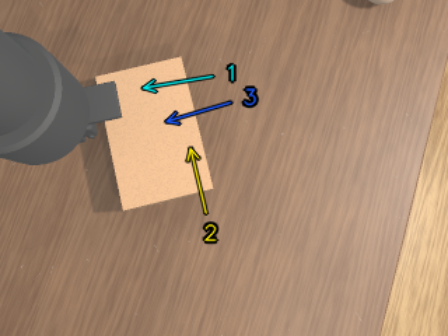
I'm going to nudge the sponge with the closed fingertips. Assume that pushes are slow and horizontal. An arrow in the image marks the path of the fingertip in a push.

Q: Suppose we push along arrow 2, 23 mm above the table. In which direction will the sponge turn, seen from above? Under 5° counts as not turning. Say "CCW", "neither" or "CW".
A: CCW
